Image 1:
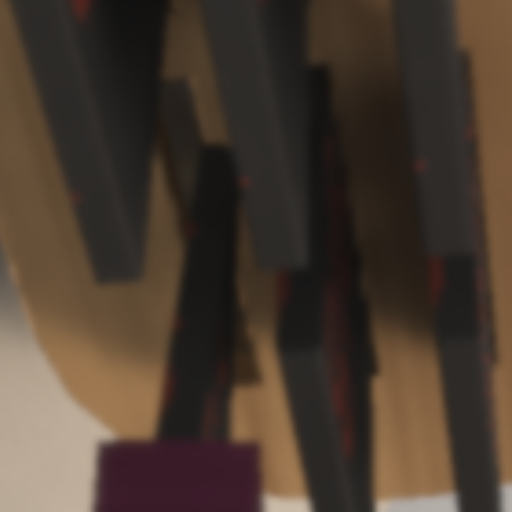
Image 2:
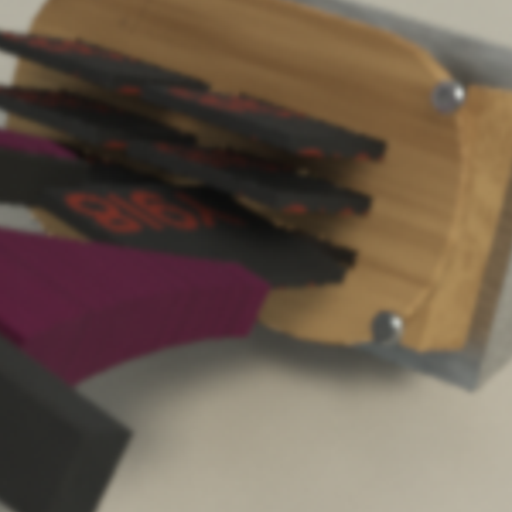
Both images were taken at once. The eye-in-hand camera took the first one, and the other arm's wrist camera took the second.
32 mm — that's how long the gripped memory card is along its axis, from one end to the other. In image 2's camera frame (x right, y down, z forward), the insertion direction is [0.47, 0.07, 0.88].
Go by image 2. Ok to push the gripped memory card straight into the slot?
Not yet. Swing the gripped memory card's rear end 4° toward the top of the picture, pivoting on its leading end. Roll it 11° counterclockwise, as seen from its rear end. Move the gripped memory card 1.6 mm to the far side. Then guide it straight in.
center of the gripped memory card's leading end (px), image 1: x=218, y=297
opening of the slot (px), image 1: x=206, y=245
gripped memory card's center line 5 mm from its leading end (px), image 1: x=208, y=364
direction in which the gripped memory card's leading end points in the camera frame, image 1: [0.12, -0.73, 0.68]
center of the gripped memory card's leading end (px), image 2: x=277, y=232
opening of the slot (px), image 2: x=280, y=234
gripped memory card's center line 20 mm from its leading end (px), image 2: x=174, y=238
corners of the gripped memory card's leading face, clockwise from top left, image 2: x=213, y=183, x=350, y=269, x=344, y=284, x=207, y=197
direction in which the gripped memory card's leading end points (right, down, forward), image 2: [0.48, 0.01, 0.88]
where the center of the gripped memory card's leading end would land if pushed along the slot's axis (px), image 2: x=290, y=233
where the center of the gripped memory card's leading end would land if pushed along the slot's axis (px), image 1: x=220, y=263

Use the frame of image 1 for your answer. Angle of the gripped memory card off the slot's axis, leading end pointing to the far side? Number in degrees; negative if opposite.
-1
